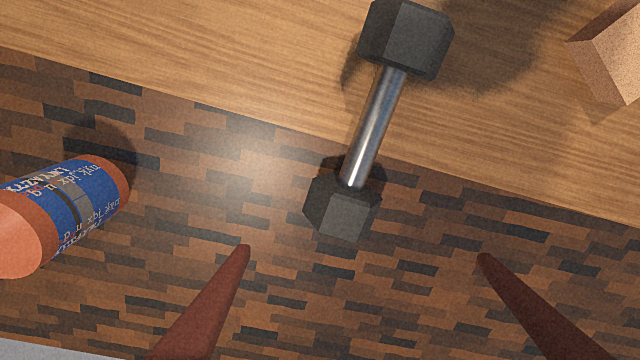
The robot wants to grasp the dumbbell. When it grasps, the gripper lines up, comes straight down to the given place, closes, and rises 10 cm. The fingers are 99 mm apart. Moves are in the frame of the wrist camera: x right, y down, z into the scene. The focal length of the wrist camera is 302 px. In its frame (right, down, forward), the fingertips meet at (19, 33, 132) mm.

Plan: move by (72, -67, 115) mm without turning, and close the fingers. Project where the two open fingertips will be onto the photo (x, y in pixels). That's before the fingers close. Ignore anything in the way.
(370, 135) and (491, 140)

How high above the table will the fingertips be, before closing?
27 mm

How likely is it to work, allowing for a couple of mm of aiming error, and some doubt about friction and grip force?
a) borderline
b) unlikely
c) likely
b
